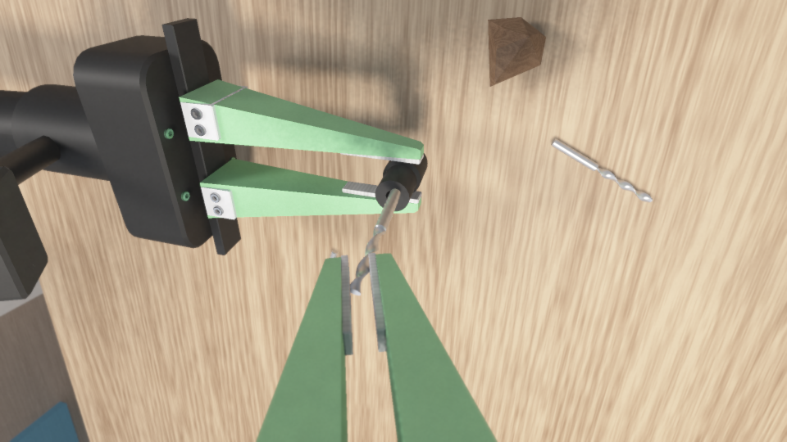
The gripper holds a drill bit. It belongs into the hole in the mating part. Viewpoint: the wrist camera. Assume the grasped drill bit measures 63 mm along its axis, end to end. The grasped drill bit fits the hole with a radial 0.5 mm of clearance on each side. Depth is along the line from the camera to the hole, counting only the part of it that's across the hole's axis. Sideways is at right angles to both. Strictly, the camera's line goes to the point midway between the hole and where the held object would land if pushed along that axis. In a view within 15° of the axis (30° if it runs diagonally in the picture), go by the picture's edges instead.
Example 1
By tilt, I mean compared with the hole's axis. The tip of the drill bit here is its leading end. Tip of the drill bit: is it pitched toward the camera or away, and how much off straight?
Toward, 2°

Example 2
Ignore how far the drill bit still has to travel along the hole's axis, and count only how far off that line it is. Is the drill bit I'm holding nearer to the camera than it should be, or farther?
It's nearer than it should be.

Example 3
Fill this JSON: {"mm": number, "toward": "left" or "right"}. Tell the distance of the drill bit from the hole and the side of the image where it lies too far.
{"mm": 0.7, "toward": "right"}

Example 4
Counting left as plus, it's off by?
-0.7 mm

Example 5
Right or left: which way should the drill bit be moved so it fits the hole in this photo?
left

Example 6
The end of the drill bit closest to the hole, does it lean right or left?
It leans left.
